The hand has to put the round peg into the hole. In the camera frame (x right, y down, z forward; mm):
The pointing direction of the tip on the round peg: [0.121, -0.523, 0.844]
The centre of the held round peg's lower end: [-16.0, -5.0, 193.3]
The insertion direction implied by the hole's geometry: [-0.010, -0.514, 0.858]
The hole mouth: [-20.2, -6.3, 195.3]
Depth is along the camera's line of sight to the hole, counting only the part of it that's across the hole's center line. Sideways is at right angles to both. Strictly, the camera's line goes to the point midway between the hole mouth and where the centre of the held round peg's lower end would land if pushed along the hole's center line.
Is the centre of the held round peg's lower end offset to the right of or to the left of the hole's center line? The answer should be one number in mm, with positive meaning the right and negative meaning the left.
+4.2

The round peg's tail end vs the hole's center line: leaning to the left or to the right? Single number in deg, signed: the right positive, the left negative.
-7

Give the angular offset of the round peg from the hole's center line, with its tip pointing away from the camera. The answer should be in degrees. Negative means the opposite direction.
-2
